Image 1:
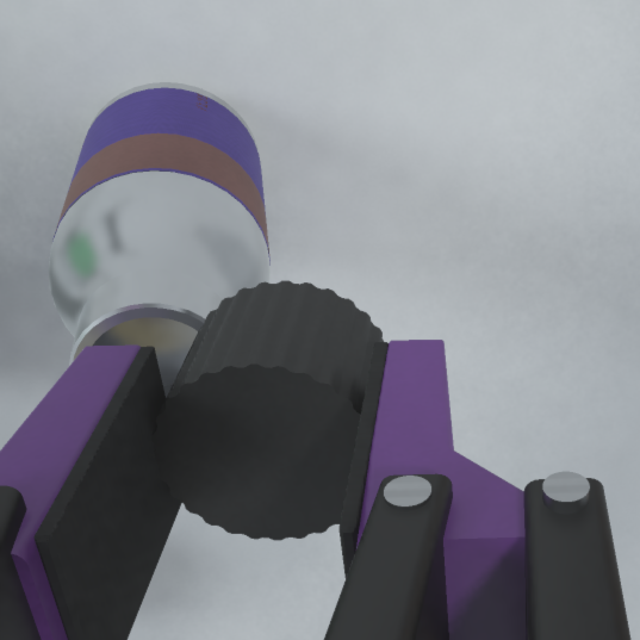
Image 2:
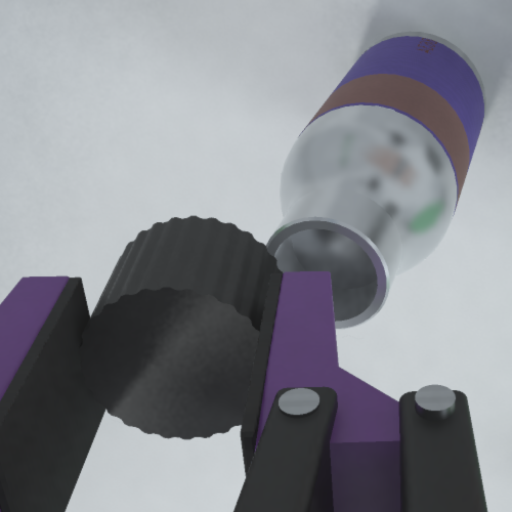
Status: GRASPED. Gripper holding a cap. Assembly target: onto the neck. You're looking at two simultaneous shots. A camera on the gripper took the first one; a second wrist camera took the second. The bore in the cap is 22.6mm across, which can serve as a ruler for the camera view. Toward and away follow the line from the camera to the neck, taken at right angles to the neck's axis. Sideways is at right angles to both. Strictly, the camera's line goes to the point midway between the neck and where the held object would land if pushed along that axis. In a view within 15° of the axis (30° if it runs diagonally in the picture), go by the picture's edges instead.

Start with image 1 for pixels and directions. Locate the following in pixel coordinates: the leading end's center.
(294, 366)

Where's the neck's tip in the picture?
(153, 372)

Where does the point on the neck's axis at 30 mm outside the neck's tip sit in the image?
(140, 509)

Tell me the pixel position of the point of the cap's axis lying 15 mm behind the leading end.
(275, 430)

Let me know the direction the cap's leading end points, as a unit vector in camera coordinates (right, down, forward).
[-0.06, -0.51, 0.86]

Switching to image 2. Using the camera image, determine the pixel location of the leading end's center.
(201, 289)

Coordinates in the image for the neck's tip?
(324, 276)

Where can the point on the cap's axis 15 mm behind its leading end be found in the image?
(184, 344)

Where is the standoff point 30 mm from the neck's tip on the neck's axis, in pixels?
(264, 392)

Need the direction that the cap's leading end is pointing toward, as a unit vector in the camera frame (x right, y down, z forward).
[-0.06, -0.51, 0.86]

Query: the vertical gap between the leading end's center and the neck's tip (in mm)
6

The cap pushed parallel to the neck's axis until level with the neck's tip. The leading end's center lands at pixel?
(214, 272)

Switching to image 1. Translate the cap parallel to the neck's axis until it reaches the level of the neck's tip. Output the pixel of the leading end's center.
(292, 346)

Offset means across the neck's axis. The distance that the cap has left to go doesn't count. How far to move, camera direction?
4 mm away from the camera.

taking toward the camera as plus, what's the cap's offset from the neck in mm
+4 mm

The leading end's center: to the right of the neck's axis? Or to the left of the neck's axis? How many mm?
19 mm right

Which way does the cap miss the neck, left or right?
right

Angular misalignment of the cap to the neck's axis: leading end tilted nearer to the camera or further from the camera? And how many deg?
2 degrees nearer

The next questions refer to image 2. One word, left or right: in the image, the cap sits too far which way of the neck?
left
